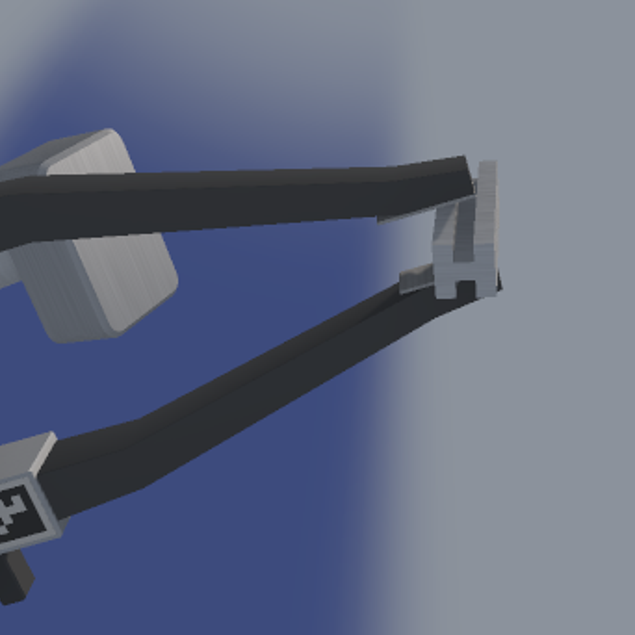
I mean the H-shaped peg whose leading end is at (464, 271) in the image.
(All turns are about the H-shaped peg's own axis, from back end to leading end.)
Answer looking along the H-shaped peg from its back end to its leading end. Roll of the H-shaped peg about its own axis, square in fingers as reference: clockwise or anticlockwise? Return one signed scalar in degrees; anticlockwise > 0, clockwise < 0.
+13
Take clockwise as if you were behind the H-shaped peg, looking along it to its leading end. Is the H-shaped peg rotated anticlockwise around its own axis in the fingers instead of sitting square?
yes
